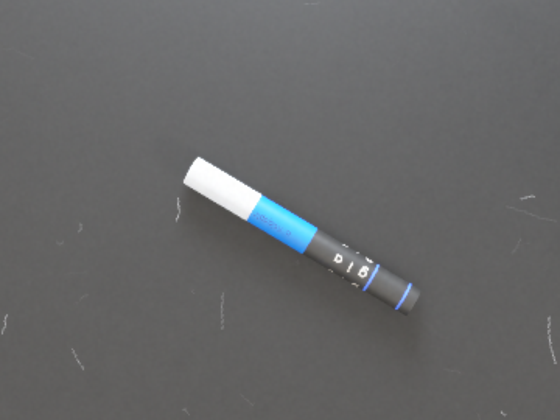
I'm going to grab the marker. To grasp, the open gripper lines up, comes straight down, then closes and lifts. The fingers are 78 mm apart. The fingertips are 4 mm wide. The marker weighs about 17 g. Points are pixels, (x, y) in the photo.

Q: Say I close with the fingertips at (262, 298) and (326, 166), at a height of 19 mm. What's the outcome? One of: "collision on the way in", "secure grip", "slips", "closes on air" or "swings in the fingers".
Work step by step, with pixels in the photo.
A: Way in: clear.
Between the pads: nothing. They close 3 mm short of it.
Answer: closes on air
